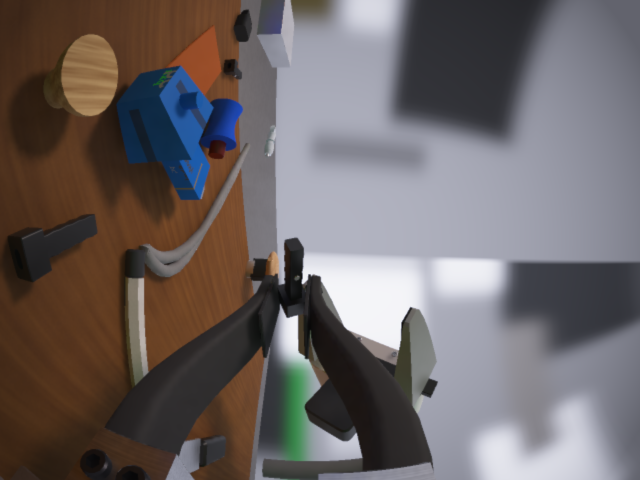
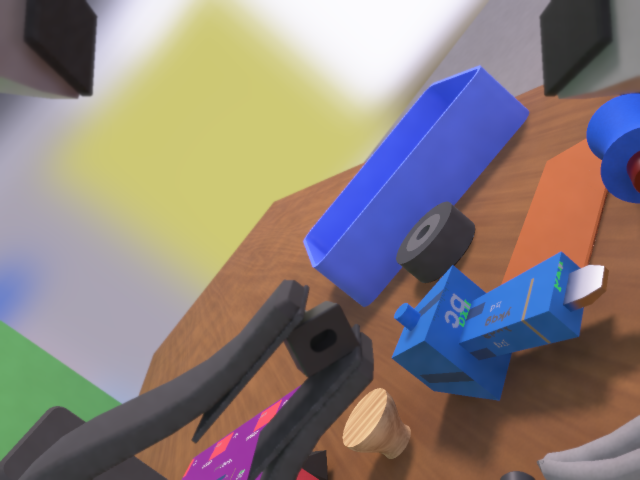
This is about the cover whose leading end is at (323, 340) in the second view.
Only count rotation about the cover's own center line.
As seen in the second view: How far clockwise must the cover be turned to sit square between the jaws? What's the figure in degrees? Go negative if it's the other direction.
-24

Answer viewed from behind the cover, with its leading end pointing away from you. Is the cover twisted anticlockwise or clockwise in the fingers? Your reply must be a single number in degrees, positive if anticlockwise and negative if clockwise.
24

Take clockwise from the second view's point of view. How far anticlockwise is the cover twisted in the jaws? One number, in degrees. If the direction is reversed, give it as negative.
-24

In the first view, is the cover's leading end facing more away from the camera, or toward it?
Away

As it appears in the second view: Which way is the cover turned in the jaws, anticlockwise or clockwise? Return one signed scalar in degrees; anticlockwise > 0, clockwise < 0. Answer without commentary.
-24
